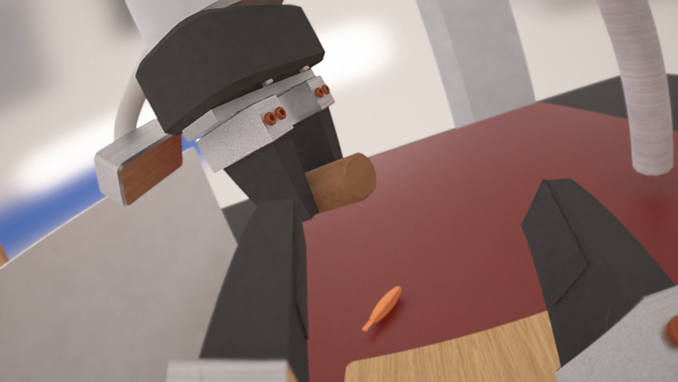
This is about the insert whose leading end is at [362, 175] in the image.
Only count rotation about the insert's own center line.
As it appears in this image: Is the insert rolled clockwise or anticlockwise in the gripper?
clockwise

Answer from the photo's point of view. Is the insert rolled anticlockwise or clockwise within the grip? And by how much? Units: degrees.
clockwise, 5°

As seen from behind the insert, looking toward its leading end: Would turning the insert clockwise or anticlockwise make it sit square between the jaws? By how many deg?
clockwise, 5°
